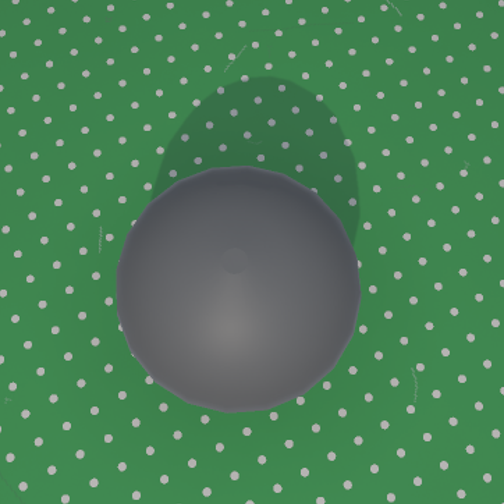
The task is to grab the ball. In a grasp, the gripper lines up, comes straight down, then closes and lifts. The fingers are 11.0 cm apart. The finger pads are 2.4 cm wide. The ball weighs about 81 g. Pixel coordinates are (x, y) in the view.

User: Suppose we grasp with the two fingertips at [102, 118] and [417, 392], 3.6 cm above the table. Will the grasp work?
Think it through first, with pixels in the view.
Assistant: Way in: clear.
The fingers overlap it by 2.8 cm from their tips.
Width at the pads: 6.2 cm
Once gripped, the pads press on it about 10° from head-on.
Weight: about 81 g
Center of mass: [238, 288], 1.0 cm horizontally from the middle of where it's gripped
The pads can hold that.
Answer: Yes.
